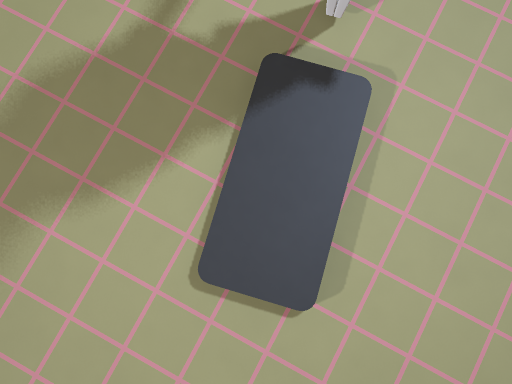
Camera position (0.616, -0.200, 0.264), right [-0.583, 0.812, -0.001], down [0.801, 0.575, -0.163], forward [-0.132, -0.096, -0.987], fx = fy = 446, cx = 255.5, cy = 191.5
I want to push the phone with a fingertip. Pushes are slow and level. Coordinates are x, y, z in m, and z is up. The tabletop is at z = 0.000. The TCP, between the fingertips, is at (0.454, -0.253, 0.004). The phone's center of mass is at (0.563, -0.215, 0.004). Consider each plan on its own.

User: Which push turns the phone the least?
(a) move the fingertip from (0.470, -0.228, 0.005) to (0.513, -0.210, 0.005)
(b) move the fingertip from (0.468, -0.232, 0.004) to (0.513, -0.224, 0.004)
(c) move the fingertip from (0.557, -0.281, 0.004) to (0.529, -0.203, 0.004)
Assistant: (b)

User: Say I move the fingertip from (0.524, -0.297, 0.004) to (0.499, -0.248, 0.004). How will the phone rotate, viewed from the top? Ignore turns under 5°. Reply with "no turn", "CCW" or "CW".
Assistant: CW

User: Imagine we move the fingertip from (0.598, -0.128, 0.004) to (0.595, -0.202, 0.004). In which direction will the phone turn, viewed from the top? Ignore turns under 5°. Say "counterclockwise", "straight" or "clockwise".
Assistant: clockwise

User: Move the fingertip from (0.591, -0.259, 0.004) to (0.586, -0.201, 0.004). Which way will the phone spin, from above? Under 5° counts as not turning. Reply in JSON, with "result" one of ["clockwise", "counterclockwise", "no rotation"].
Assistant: {"result": "counterclockwise"}

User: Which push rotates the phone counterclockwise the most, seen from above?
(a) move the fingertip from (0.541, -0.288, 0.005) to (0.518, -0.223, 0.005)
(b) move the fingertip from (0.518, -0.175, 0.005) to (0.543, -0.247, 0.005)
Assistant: (b)
